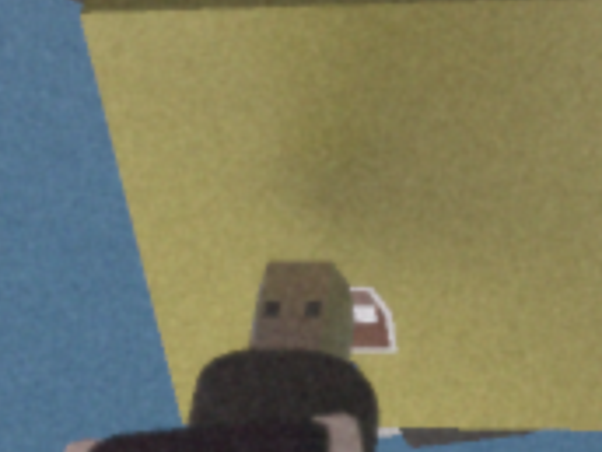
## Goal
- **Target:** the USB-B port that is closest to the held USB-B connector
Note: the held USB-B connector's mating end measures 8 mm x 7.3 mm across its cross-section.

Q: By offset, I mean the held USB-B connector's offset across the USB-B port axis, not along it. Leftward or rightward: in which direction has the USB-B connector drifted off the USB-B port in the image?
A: Leftward
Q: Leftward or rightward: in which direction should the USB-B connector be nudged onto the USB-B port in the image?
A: Rightward
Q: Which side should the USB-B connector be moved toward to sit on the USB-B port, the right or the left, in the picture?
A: right
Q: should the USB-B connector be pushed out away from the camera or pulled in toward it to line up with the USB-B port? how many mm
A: pushed out away from the camera, 14.2 mm
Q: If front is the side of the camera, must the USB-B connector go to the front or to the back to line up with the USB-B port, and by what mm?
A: To the back, 14.2 mm.
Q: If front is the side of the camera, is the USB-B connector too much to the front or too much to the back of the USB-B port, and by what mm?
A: Too much to the front, 14.2 mm.
